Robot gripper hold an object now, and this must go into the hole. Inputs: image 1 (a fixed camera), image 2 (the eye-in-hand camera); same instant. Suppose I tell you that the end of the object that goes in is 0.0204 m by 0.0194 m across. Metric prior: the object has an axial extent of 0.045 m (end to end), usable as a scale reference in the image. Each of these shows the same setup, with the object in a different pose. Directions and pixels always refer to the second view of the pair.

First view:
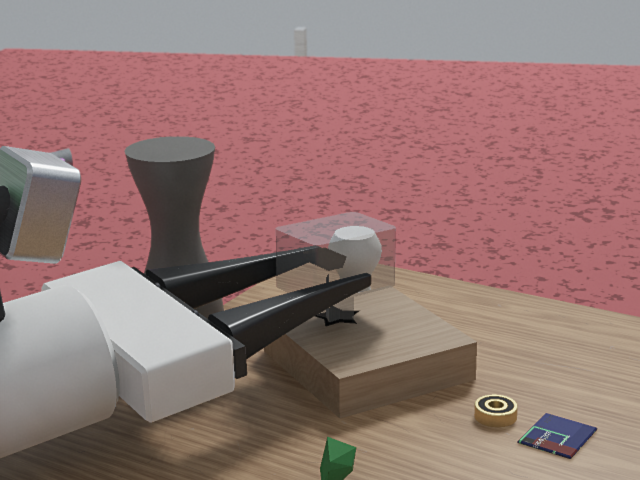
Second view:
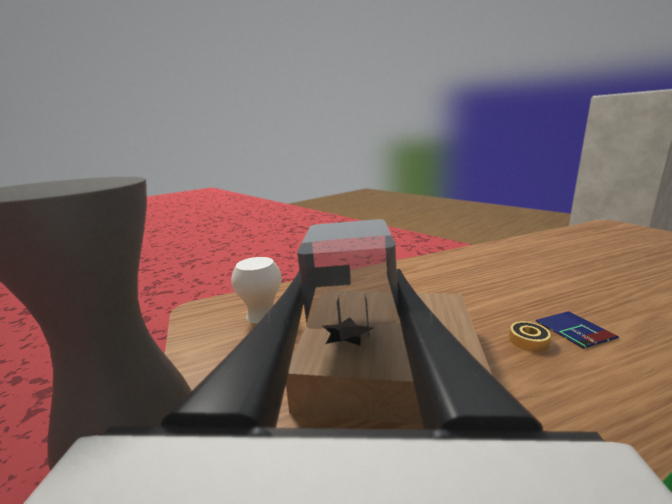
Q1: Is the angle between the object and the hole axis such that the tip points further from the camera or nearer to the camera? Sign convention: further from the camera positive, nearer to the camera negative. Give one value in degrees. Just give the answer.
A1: -3
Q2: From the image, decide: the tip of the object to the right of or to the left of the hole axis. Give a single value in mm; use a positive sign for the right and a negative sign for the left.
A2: +4.0
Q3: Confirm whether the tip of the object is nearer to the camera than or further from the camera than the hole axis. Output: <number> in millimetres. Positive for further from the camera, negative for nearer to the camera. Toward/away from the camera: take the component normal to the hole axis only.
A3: -3.9
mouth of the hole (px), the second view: [346, 331]

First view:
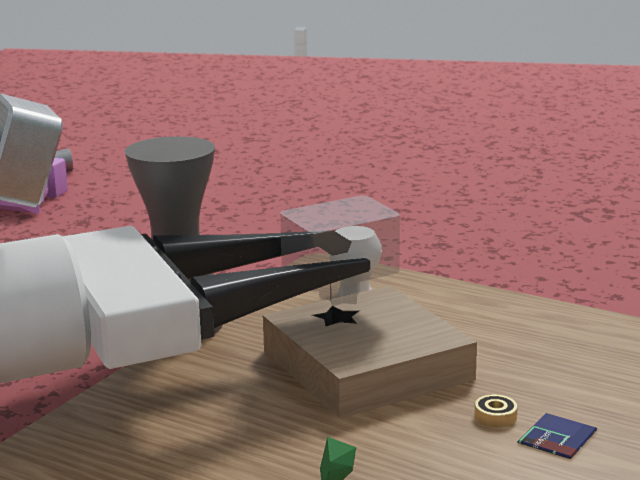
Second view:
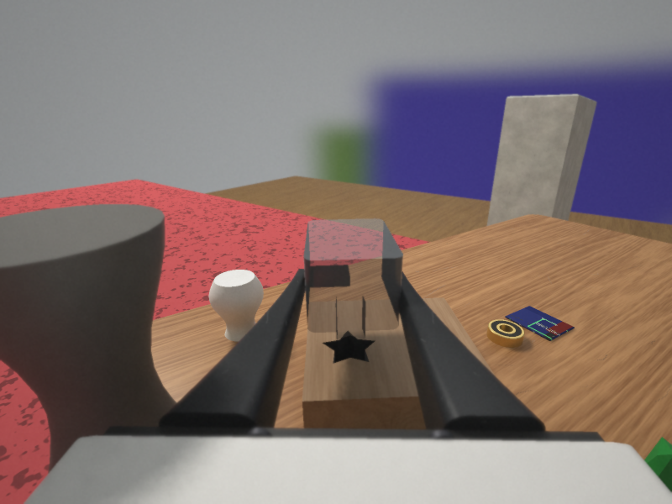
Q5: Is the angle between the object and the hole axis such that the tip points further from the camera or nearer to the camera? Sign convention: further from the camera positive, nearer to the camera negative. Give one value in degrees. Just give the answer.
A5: 0
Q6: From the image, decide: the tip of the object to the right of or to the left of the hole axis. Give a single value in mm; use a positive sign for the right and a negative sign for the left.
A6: -0.1
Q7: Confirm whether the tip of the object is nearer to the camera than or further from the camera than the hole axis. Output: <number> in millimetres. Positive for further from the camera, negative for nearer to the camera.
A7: +2.1
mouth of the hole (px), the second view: [349, 347]

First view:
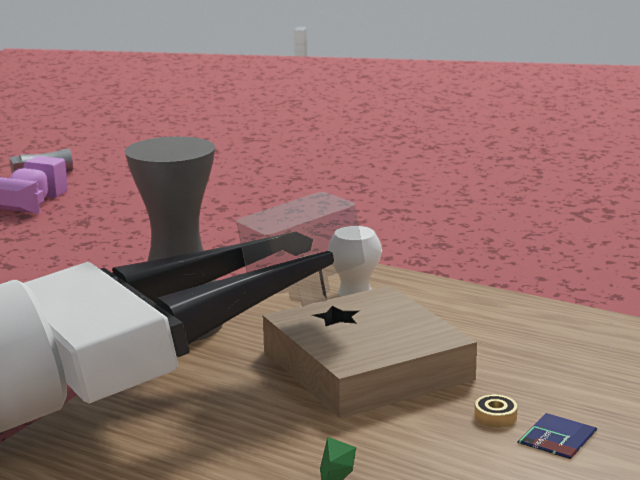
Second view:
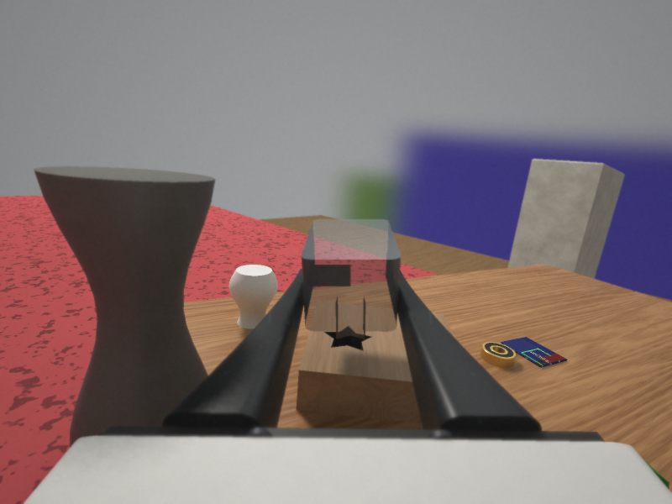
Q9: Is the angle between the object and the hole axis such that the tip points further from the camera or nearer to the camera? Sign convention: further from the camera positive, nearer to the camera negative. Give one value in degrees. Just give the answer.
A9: +7
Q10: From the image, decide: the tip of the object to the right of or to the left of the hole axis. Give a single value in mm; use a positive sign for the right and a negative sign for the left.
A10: +0.8
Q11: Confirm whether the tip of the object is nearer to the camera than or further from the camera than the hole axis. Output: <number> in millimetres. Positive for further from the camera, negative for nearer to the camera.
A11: -14.2
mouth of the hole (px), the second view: [347, 338]

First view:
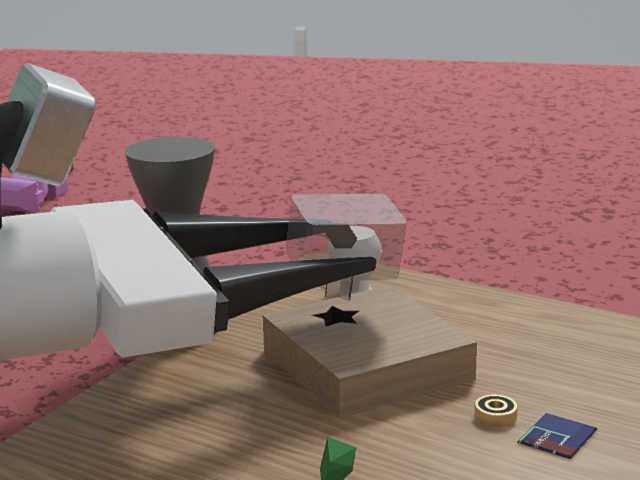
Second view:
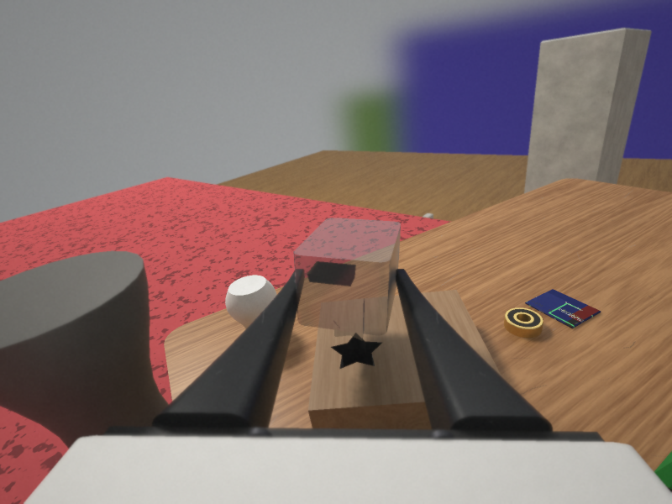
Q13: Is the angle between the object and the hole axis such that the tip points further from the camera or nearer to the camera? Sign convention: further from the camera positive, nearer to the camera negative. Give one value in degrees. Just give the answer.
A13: -4
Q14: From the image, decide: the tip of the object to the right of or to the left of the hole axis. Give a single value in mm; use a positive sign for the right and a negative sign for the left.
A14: -0.4
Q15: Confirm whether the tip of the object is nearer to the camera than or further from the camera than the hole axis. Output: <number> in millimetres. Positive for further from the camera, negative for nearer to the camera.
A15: +0.8
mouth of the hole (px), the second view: [356, 350]

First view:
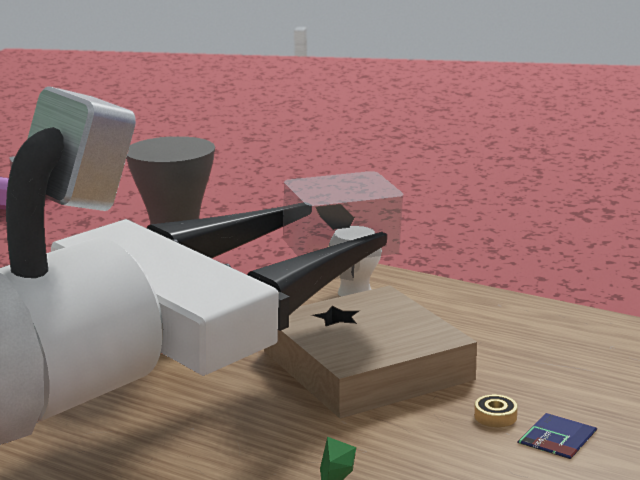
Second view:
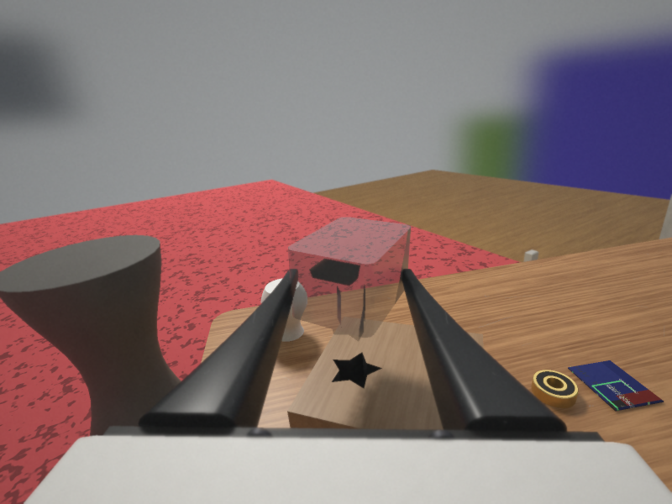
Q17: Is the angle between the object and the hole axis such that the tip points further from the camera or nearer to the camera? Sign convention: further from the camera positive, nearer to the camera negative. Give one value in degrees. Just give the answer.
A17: 0
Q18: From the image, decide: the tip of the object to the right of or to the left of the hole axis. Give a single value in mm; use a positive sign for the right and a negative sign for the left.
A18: +1.2
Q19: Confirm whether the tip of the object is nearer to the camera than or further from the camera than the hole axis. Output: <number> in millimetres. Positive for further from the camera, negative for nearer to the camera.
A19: +0.7
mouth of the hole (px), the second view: [354, 369]

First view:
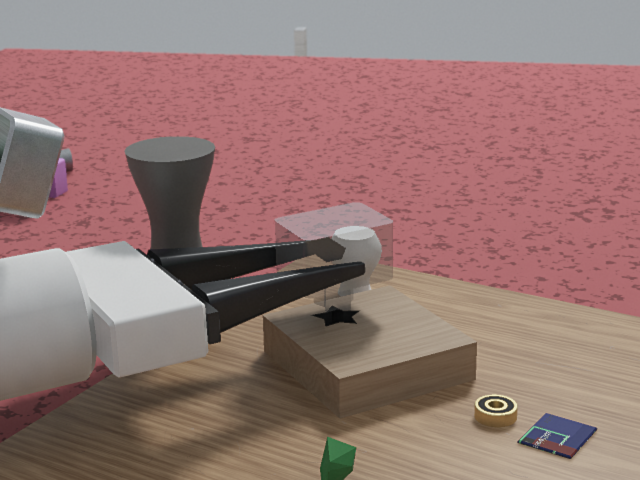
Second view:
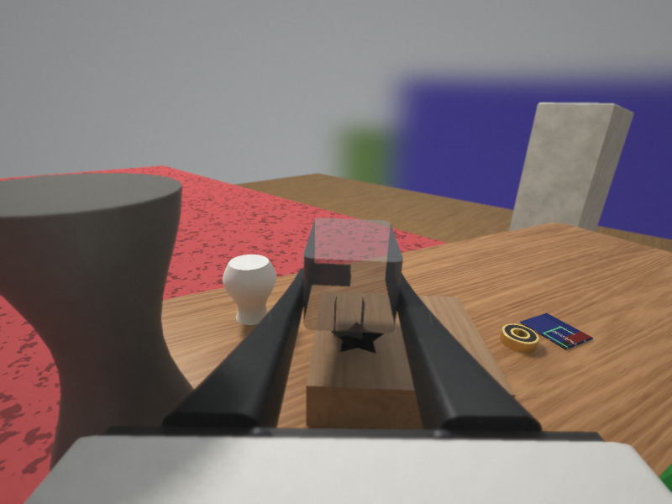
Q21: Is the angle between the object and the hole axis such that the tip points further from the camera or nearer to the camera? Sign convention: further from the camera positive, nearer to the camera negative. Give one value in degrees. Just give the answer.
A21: 0
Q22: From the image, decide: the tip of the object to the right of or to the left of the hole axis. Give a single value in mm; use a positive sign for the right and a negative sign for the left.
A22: -4.7
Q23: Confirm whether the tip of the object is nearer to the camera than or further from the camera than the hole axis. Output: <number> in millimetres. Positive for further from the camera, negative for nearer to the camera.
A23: +1.3
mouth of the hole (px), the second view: [357, 337]
